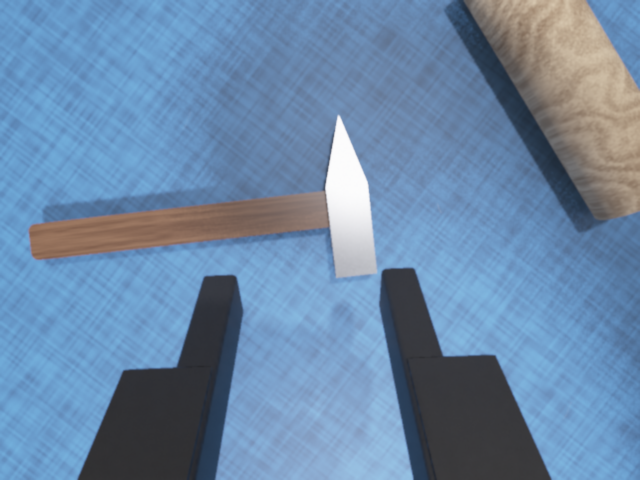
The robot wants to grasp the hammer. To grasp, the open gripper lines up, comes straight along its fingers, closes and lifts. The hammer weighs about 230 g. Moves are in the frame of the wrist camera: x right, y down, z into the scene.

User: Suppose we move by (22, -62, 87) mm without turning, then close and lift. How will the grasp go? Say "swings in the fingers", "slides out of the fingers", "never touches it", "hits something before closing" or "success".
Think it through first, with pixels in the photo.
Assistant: Open fingertips: (315, 151) and (398, 148)
Their height above the table: 11 mm
Way in: clear.
The fingers overlap it by 17 mm from their tips.
Width at the pads: 17 mm
Once gripped, the pads press on it about 20° from head-on.
Weight: about 230 g
Center of mass: (329, 214)
The pads can hold that.
Answer: success

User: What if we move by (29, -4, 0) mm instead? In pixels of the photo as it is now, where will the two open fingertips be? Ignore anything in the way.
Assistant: (334, 281) and (473, 276)

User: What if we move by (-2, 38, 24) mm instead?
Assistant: (247, 388) and (364, 384)

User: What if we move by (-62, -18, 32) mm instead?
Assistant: (94, 236) and (205, 232)

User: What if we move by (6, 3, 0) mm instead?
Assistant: (258, 302) and (398, 297)
